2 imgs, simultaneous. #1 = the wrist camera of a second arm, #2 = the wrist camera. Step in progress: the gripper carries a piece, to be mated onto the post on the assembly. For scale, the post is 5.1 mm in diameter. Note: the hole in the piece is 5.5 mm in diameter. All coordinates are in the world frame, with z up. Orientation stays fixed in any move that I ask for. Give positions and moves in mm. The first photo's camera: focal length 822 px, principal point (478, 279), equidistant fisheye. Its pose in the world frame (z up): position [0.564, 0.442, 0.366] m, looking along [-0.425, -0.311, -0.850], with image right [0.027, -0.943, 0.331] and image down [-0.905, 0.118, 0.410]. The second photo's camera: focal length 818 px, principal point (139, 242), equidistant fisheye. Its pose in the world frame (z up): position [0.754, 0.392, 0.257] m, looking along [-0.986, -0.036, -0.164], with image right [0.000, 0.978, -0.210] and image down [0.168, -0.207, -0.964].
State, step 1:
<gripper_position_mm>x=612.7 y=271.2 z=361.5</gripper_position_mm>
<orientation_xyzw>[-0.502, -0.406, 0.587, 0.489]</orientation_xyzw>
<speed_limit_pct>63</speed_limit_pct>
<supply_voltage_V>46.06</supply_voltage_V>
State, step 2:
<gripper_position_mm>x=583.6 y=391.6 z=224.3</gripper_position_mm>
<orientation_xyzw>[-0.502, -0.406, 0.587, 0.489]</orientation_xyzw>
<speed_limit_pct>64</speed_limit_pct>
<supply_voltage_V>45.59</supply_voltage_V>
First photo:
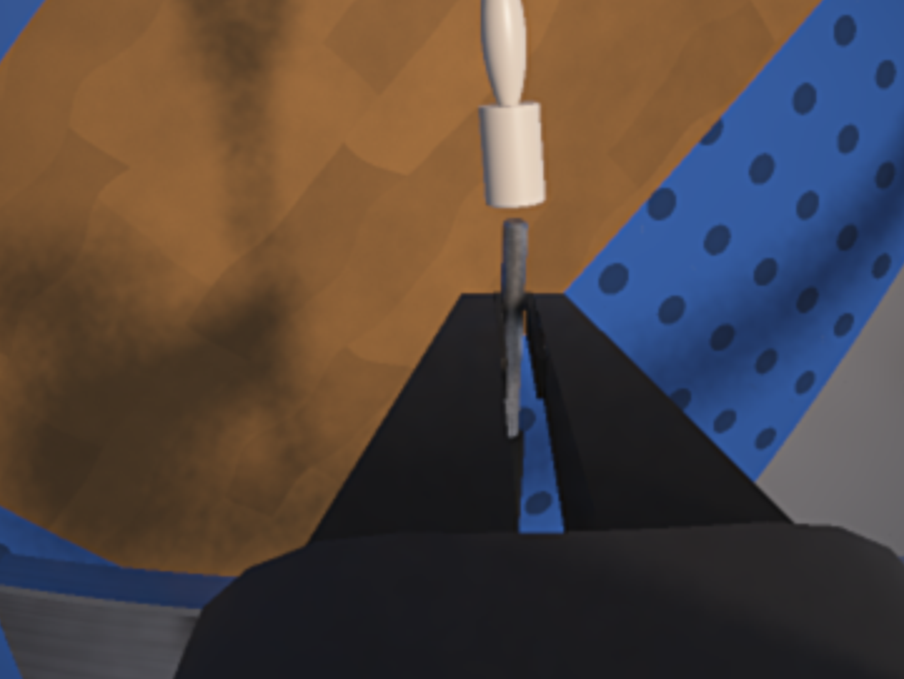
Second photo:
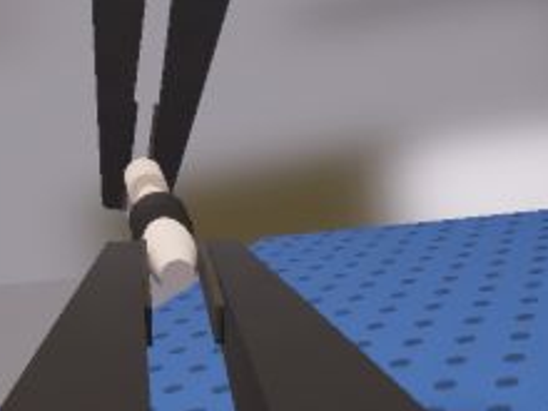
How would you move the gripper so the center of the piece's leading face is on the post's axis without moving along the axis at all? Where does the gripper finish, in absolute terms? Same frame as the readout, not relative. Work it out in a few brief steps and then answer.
Now at x=583.6 y=391.6 z=224.3
Move by x=-0.3 y=-5.8 z=-13.5
x: 583.6 - 0.3 = 583.3
y: 391.6 - 5.8 = 385.8
z: 224.3 - 13.5 = 210.8
=> x=583.3 y=385.8 z=210.8
